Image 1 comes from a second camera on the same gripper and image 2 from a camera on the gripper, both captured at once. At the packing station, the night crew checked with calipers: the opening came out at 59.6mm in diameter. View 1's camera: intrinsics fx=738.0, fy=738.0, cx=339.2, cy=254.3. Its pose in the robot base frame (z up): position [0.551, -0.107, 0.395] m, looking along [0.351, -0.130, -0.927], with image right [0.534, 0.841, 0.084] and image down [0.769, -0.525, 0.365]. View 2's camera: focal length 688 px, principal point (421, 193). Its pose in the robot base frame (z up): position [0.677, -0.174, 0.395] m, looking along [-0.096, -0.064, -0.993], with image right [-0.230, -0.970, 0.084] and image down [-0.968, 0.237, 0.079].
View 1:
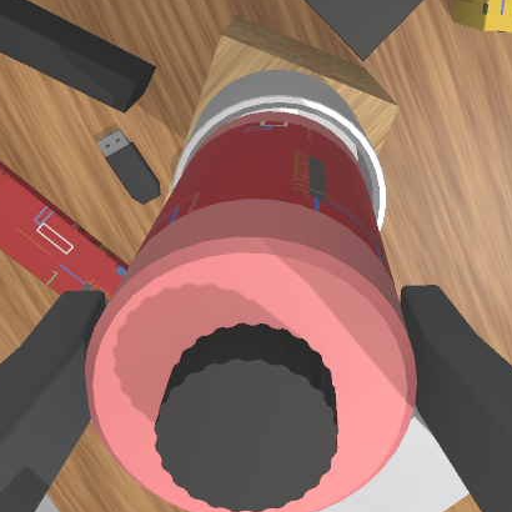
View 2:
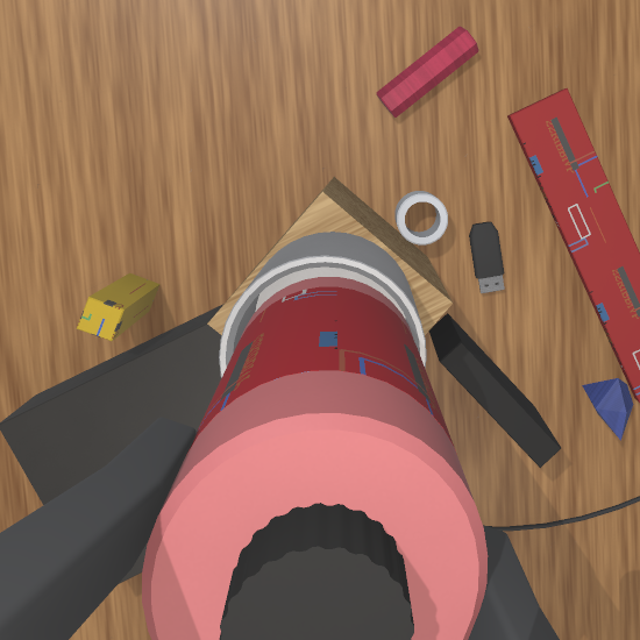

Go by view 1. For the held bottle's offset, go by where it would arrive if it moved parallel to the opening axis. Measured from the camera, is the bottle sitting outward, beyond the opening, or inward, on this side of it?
Inward
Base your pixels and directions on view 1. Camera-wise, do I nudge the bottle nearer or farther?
farther
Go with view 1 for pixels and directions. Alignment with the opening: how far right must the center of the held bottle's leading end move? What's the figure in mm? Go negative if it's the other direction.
1.6
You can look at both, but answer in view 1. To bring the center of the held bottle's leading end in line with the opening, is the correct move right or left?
right
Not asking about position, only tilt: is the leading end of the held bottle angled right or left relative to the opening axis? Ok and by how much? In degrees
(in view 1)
right, 2°
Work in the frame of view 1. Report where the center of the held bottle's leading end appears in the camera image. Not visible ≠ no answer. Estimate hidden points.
(275, 202)
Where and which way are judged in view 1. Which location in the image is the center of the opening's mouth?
(280, 203)
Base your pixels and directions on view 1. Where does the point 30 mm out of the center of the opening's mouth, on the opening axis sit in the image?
(281, 235)
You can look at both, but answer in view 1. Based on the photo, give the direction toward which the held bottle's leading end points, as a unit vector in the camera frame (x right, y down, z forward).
[-0.04, -0.37, 0.93]
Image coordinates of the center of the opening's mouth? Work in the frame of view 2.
(324, 357)
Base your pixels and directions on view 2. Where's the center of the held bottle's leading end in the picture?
(327, 362)
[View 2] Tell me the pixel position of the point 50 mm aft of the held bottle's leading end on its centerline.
(325, 427)
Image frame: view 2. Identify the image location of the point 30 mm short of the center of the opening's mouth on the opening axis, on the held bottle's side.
(318, 390)
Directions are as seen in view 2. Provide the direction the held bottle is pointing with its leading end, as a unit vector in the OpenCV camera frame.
[-0.12, -0.09, 0.99]
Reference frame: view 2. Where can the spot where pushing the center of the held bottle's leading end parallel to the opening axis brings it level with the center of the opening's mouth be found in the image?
(328, 361)
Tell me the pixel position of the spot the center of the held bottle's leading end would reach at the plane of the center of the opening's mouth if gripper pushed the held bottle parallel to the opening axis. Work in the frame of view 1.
(275, 201)
